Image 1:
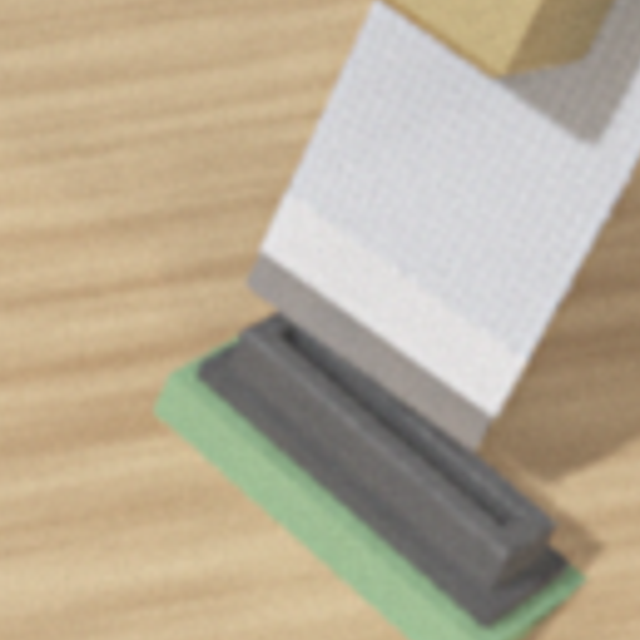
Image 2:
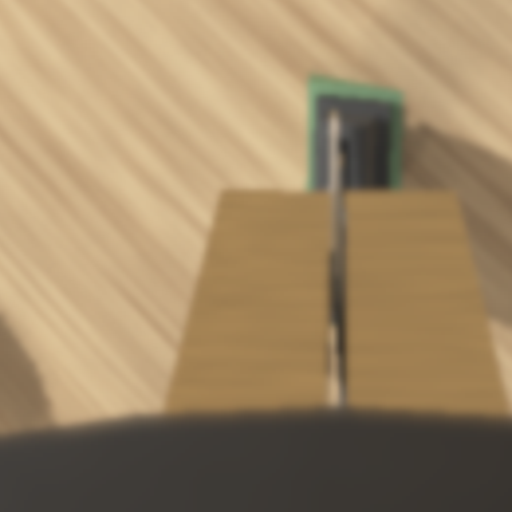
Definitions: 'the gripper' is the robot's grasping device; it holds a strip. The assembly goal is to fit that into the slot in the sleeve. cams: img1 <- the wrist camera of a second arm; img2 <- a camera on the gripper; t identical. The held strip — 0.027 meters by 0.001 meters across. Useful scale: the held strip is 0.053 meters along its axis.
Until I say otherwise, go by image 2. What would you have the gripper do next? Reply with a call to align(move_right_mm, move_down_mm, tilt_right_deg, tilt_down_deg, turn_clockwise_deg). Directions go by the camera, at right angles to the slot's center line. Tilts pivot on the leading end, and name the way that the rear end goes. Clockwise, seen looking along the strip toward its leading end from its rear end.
align(-0.5, 5.9, -15, 2, 5)

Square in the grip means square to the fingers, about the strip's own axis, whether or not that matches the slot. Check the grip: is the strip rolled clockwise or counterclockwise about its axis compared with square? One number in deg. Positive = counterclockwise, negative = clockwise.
4
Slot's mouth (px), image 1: (398, 422)
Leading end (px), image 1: (359, 365)
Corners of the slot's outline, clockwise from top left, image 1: (279, 333), (296, 324), (521, 514), (504, 525)
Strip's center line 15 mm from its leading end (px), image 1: (430, 226)
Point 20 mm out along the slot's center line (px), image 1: (465, 256)
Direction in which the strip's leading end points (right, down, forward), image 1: [-0.35, 0.72, 0.59]
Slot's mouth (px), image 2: (340, 227)
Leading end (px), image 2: (339, 197)
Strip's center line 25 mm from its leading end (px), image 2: (339, 262)
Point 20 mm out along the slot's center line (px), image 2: (301, 282)
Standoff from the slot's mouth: 2.0 mm
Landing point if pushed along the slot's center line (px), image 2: (343, 192)
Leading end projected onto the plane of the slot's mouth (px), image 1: (354, 381)

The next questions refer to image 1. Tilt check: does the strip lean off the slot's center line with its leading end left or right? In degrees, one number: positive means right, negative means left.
-5
